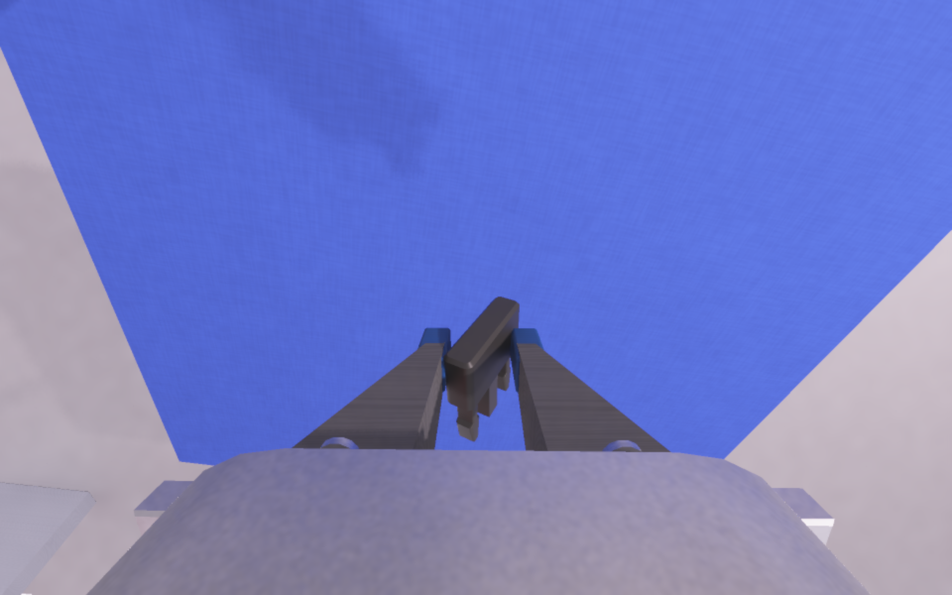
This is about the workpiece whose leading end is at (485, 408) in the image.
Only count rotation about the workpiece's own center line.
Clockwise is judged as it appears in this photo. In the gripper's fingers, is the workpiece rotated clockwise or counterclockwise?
Clockwise

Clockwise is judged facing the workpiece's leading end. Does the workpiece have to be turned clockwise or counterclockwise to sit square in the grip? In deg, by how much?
Clockwise, 28°

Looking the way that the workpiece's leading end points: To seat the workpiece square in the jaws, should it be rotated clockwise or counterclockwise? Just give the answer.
Counterclockwise

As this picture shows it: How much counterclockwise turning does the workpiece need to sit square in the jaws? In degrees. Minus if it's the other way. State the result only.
28
